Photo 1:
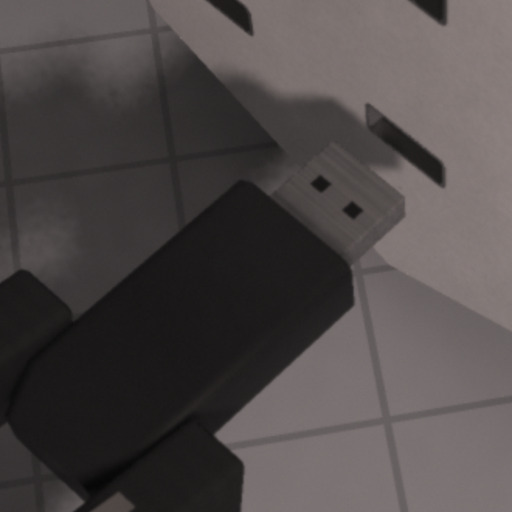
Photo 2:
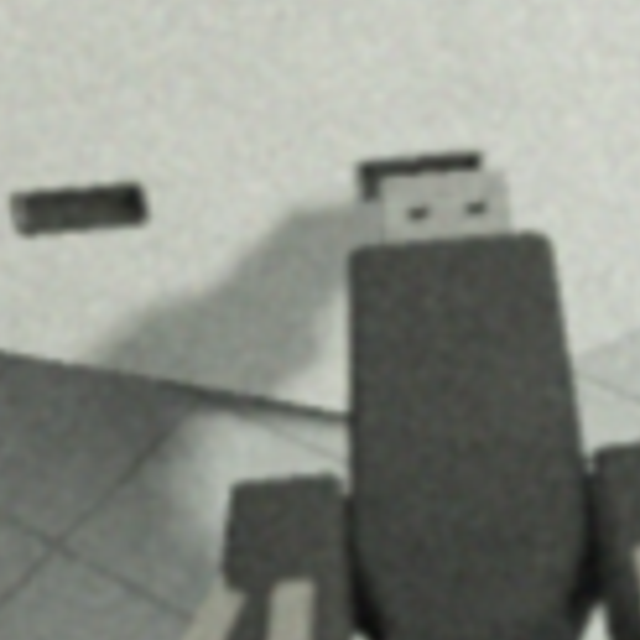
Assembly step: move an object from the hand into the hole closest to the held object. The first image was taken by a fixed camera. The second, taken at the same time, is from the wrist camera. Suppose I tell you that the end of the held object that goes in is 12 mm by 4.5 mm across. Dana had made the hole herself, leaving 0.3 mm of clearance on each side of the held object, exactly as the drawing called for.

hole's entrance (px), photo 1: [405, 145]
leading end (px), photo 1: [370, 177]
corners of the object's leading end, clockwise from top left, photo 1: [334, 138], [406, 197], [406, 216], [335, 158]
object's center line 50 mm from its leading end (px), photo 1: [57, 456]
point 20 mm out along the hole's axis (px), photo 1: [292, 246]
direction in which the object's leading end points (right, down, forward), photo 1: [0.66, -0.66, 0.36]
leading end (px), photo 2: [445, 189]
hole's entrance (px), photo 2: [419, 176]
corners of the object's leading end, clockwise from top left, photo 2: [381, 177], [506, 166], [508, 202], [385, 213]
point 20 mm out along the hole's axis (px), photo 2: [427, 316]
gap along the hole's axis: 8.8 mm
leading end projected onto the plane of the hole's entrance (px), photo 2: [441, 133]
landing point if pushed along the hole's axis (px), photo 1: [420, 133]
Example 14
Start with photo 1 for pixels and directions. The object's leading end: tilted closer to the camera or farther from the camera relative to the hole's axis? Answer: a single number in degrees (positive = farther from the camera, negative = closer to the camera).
0.0
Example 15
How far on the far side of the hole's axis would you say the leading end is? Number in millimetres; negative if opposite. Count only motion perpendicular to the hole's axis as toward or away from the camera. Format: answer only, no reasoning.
-5.9
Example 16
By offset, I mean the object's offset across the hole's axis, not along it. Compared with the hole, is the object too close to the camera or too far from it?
Too close
